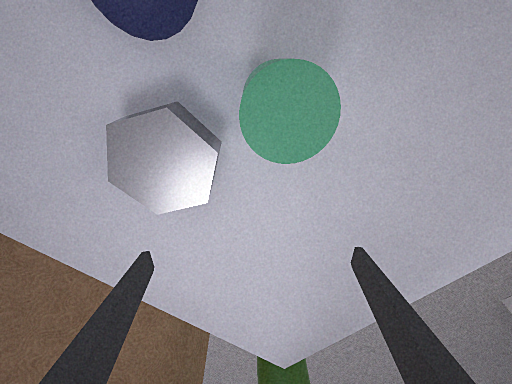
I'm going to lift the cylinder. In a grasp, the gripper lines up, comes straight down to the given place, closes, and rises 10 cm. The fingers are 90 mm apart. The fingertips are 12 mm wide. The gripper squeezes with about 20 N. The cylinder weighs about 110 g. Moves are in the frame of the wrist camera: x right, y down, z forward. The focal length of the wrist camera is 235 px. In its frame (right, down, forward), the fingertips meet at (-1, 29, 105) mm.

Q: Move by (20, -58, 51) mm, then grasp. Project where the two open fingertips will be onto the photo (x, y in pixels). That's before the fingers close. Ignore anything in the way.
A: (216, 150) and (351, 148)

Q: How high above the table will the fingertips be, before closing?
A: 33 mm

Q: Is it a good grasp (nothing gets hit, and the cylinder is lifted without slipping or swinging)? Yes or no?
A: No

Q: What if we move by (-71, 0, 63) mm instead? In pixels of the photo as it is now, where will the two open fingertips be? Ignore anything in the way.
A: (92, 233) and (218, 231)

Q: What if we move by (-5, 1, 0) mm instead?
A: (141, 262) and (342, 257)
